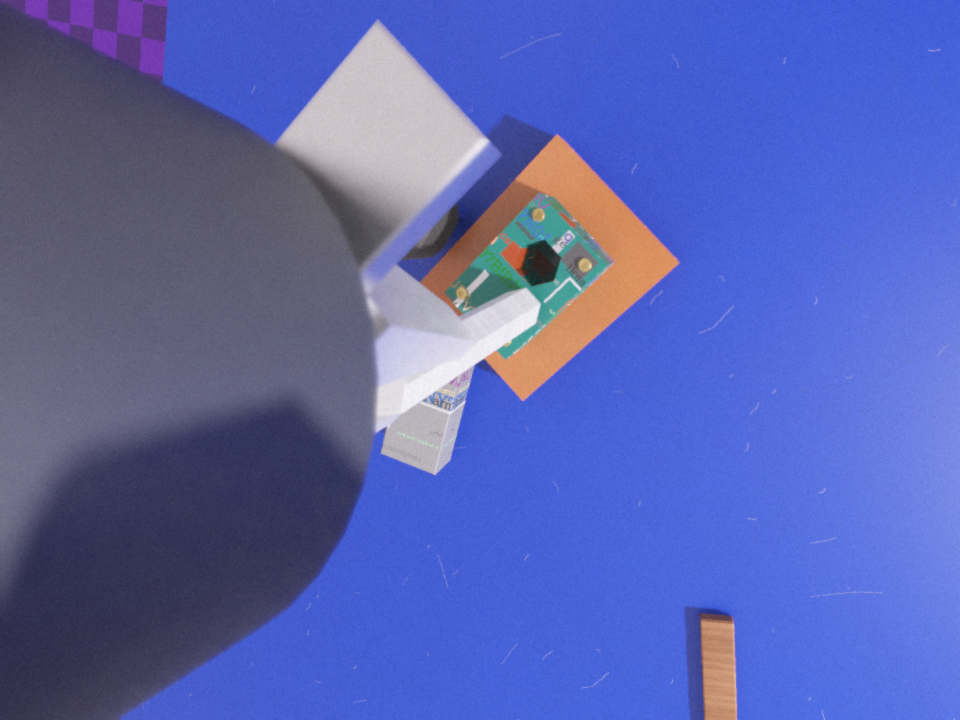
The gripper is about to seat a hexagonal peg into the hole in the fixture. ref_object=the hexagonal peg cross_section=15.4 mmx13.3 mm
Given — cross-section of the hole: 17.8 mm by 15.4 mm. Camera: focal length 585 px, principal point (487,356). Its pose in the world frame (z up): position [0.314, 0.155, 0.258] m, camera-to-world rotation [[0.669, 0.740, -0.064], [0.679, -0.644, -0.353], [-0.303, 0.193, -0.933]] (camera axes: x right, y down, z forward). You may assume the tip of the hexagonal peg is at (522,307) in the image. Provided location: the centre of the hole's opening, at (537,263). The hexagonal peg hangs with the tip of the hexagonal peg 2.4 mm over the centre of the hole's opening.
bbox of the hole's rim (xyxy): [515, 239, 560, 286]
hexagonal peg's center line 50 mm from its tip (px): (457,344)
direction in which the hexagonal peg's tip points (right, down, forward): [0.43, -0.29, 0.85]
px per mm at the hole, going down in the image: 2.8
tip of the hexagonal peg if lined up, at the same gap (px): (536,263)
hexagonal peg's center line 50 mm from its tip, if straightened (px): (478,327)
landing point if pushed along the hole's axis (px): (523,306)
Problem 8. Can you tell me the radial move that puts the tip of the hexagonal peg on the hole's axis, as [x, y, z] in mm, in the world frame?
[-7.9, 14.8, 0.0]
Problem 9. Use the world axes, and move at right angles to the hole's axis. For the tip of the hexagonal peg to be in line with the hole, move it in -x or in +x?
-x
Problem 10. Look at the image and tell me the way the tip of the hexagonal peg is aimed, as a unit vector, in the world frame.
[0.02, 0.18, -0.98]
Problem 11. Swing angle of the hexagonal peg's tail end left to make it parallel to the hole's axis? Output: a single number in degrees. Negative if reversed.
-8
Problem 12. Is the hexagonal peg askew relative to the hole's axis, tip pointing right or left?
right
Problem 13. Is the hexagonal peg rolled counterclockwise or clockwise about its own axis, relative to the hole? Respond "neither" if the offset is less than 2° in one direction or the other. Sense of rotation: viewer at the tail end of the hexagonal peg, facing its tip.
neither
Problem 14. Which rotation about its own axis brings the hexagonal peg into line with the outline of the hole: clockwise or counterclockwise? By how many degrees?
0°
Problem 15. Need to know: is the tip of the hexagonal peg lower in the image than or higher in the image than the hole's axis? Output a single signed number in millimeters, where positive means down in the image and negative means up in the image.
16
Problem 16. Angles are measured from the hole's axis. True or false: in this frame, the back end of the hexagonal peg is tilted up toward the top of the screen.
False
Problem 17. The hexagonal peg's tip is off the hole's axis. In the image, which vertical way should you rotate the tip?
Down
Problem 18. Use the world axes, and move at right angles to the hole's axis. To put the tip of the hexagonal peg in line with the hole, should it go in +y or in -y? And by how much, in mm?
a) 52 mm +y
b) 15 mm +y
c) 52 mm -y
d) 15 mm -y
b
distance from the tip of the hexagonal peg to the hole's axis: 17 mm
